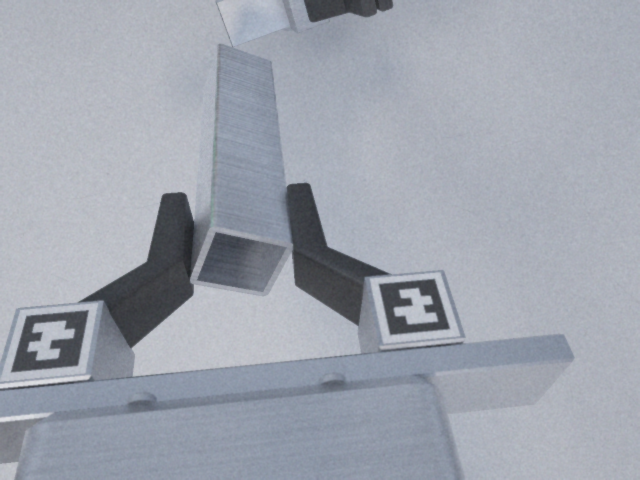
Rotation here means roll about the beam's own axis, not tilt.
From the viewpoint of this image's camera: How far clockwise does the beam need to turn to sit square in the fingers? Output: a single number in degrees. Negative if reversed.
-23.8
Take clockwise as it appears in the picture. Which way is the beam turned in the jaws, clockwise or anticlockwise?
Clockwise
